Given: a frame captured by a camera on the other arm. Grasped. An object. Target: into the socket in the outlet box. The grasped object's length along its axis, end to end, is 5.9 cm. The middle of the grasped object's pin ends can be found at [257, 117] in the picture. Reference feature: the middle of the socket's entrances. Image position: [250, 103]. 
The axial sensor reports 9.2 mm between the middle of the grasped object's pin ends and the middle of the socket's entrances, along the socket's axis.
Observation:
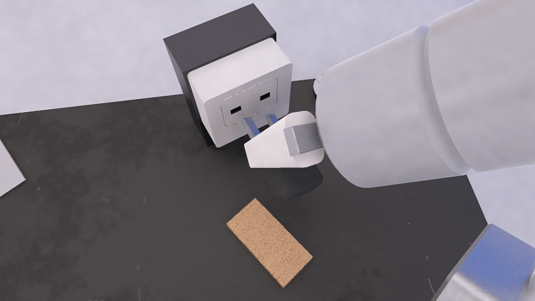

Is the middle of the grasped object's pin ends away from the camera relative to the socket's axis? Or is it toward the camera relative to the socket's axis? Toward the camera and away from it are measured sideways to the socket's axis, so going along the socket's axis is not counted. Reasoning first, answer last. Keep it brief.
Tip at [257, 117], socket at [250, 103]
Gap along the axis ≈ 9.2 mm
Pushed straight in, it lands at [251, 107]
Its miss has a component of 3.6 px away from the camera
Scale that way ≈ 0.77 px/mm
Offset = 3.6 / 0.77 = 4.7 mm
=> Away

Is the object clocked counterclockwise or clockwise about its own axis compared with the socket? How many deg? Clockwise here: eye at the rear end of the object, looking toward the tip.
33 degrees clockwise

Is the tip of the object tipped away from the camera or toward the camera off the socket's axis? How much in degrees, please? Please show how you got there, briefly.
If it were straight, the object would be seen about 61° from end-on
It's seen about 68° from end-on
Its rear end leans 68 - 61 = 7° away from the camera, so its tip points toward the camera
=> 7 degrees toward

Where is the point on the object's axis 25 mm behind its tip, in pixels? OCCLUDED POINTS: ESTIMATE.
[276, 147]

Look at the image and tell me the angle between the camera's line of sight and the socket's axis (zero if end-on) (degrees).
59

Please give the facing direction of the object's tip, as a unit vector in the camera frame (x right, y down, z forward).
[-0.49, -0.83, 0.28]

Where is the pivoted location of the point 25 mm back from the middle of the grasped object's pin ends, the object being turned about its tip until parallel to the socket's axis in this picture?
[276, 145]

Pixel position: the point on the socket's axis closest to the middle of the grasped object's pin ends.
[257, 113]
